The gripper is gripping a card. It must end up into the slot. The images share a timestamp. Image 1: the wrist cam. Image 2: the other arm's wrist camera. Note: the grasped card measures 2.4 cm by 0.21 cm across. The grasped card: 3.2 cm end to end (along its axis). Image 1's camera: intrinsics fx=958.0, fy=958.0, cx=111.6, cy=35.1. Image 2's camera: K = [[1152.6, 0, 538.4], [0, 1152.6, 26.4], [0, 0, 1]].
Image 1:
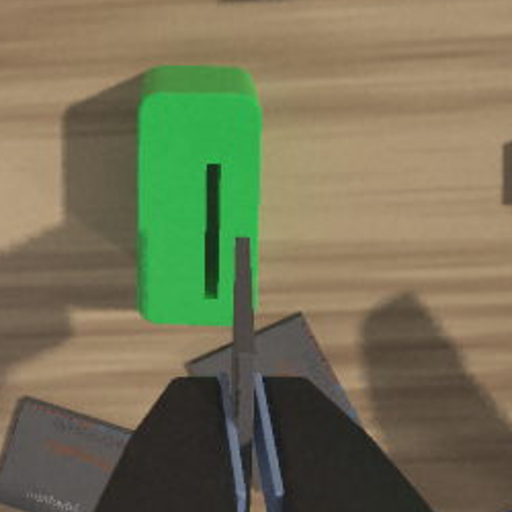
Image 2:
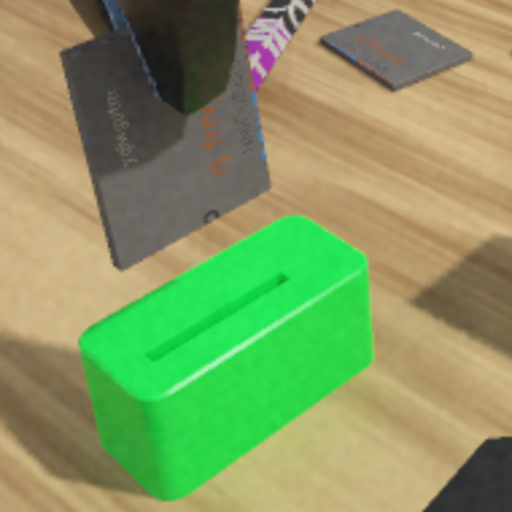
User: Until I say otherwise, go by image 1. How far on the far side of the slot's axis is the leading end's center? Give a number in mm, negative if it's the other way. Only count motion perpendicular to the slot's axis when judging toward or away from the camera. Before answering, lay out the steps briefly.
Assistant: Image 1: leading end at [240, 311], slot at [212, 232]
Image 2: leading end at [196, 226], slot at [220, 315]
Let g be the gap along the axis, d the offset away from image 1's camera, and s the offset to the right in image 1
s ≈ 3.2 mm
In image 1 it looks 11.7 mm out along the axis: 0.39 g + 0.92 d - 0.02 s = 11.7
In image 2 it looks 12.4 mm out along the axis: 0.76 g - 0.38 d - 0.52 s = 12.4
Solving: g = 20.5 mm, d = 4.1 mm
So: 4.1
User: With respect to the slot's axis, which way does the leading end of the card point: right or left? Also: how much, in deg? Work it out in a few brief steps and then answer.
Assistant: Leading end at [240, 311]
30 mm back along its center line: [243, 436]
If it were straight, that would be at [254, 432]
The difference has a component of 11.8 px left
At about 8.48 px/mm, that's 11.8 / 8.48 = 1.4 mm
Its tail end leans asin(1.4 / 30) = 3° that way, so its leading end points right
So: 3° right
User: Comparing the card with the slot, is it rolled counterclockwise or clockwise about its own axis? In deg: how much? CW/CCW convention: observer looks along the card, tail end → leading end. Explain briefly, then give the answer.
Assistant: Across its leading end, its midline runs from [233, 310] to [247, 311]
Matched to the slot, that would run from [233, 310] to [247, 311]
So it's rolled about 0°
So: 0°
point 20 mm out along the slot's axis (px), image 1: [216, 285]
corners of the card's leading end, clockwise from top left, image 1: [235, 235], [249, 236], [244, 383], [230, 382]
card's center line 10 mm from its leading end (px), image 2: [183, 165]
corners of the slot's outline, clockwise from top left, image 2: [143, 354], [281, 272], [290, 278], [153, 362]
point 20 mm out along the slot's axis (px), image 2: [204, 206]
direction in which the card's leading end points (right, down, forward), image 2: [0.04, 0.89, 0.45]
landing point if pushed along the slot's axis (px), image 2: [213, 339]
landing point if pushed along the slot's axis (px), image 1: [233, 253]
